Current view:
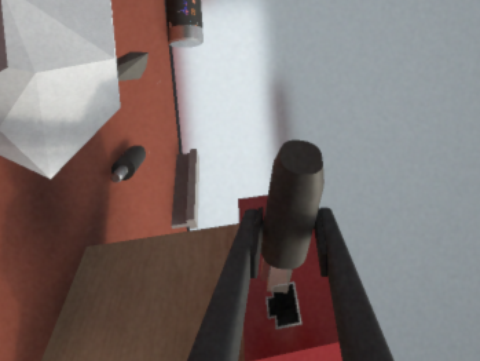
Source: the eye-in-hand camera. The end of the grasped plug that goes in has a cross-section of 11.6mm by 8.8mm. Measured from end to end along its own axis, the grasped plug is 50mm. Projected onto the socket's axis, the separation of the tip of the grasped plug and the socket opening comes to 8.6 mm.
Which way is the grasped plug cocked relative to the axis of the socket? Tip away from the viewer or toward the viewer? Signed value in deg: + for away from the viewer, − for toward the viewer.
-1
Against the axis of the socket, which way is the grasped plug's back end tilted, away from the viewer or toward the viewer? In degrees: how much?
Away, 1°
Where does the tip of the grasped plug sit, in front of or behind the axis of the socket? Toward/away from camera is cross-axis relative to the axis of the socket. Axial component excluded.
Behind
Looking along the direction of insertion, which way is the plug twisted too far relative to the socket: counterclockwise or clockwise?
clockwise
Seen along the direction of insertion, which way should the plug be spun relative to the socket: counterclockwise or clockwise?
It should be spun counterclockwise.
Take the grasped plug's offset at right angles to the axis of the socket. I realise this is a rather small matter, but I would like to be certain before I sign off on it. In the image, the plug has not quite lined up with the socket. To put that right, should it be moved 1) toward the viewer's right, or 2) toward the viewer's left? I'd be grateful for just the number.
1
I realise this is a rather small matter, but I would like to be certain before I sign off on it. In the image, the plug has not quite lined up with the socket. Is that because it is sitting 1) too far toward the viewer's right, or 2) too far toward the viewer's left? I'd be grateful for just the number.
2
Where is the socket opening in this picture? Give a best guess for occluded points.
(285, 304)
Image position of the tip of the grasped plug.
(277, 274)
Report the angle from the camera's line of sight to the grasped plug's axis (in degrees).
33°
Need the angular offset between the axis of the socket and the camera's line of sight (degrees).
28°
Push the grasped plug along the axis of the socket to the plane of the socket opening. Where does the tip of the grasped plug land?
(277, 289)
